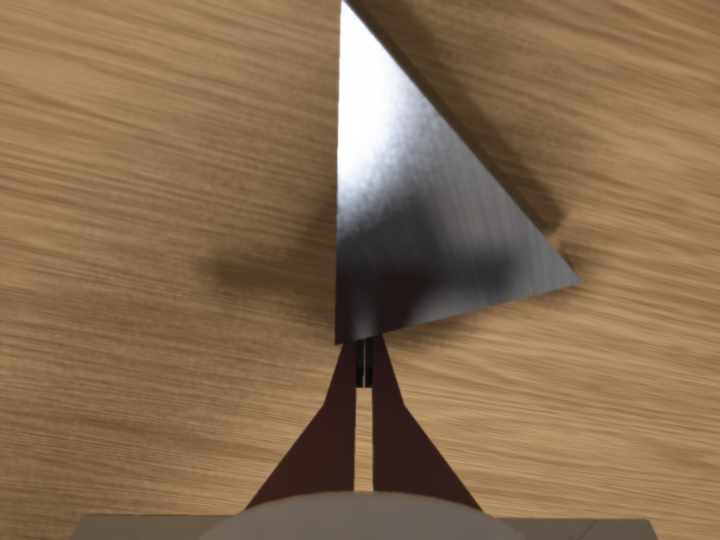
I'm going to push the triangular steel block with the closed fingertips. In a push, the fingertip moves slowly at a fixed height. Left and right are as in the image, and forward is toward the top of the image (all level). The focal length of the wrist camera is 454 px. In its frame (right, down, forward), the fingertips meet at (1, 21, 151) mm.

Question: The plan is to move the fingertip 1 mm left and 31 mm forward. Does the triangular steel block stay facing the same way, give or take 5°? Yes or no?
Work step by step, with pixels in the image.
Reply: The push goes from (364, 332) to (362, 258).
In the image, it goes mostly up.
The center of mass is at (420, 215). Projected to the push's height, it's at (418, 202).
The push's line passes left of the center of mass.
Pushing up, left of the center of mass, turns it clockwise.
Answer: No
